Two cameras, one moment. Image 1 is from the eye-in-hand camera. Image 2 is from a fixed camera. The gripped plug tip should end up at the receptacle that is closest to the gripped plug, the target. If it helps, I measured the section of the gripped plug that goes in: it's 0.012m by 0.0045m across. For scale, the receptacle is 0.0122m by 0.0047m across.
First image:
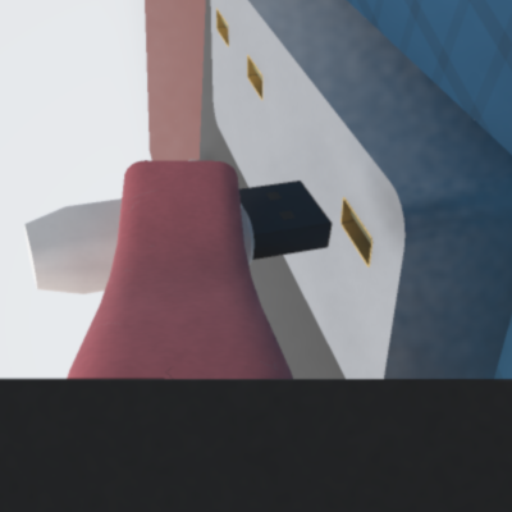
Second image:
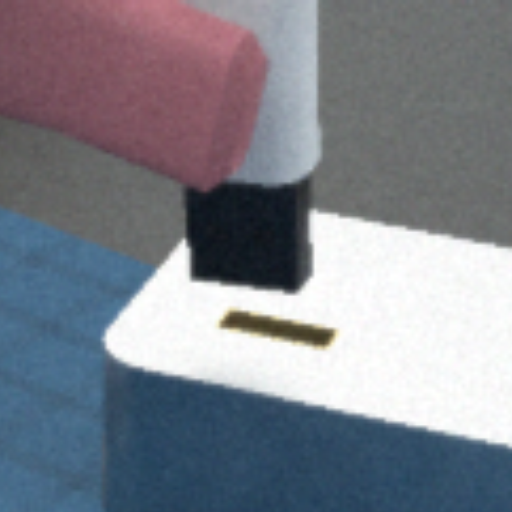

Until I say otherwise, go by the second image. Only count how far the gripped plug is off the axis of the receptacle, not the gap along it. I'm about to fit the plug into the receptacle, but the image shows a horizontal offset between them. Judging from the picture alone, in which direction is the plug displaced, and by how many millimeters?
Left, 3.2 mm.
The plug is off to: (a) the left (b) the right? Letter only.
a
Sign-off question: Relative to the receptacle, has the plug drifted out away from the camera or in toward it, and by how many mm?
In toward the camera, 4.9 mm
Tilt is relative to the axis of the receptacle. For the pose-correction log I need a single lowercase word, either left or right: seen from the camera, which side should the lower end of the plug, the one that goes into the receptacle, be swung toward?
left
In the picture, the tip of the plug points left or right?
right
